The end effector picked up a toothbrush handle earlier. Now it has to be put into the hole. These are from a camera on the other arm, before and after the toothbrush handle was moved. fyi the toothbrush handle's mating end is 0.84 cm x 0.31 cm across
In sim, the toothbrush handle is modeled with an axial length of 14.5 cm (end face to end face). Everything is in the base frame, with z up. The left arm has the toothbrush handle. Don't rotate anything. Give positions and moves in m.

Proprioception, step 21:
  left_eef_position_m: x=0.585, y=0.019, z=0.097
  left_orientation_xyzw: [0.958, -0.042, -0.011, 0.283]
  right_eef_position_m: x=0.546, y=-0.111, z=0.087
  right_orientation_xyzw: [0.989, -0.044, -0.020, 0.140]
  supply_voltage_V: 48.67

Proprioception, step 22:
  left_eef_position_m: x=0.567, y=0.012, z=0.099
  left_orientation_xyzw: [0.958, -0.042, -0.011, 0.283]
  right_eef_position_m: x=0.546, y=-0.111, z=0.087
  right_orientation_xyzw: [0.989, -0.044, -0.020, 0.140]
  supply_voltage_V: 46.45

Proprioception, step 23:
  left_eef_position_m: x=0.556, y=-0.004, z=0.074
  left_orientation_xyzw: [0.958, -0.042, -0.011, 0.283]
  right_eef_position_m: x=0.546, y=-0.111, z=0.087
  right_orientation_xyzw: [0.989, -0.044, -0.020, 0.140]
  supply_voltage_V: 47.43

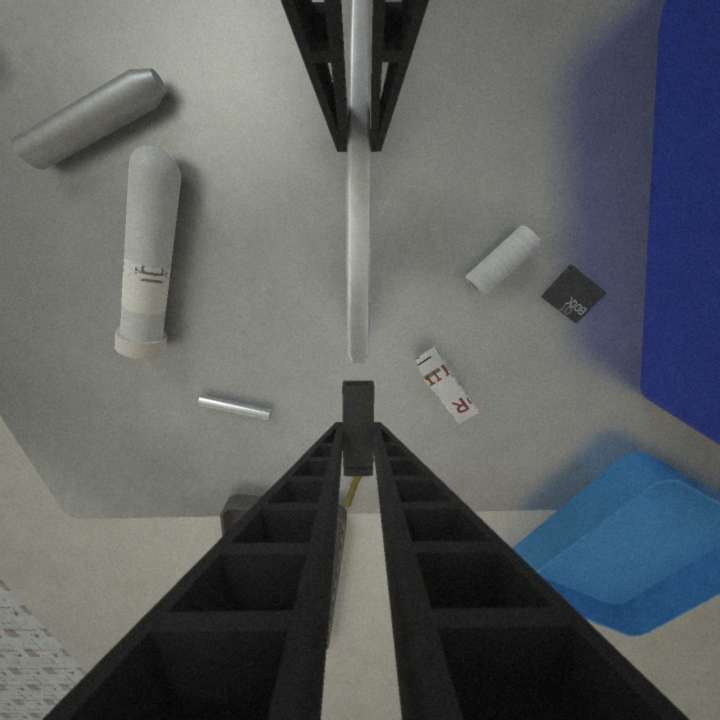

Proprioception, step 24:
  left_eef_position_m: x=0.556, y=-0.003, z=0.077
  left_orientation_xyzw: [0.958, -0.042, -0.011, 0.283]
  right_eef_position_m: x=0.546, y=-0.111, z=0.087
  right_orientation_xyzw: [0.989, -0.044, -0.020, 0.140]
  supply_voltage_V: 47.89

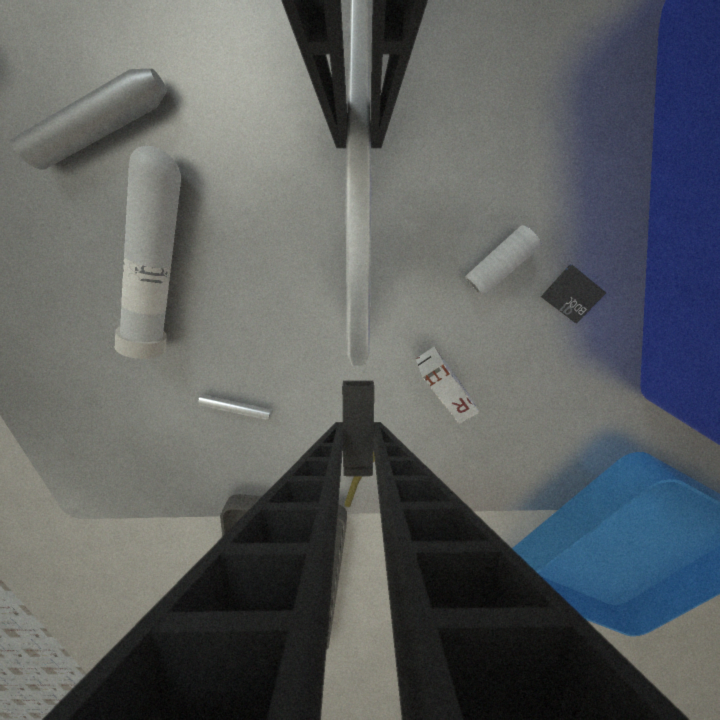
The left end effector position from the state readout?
x=0.556, y=-0.003, z=0.077

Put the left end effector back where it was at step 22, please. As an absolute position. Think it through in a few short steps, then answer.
Now at x=0.556, y=-0.003, z=0.077
Move by x=0.011, y=0.015, z=0.022
x: 0.556 + 0.011 = 0.567
y: -0.003 + 0.015 = 0.012
z: 0.077 + 0.022 = 0.099
Final answer: x=0.567, y=0.012, z=0.099
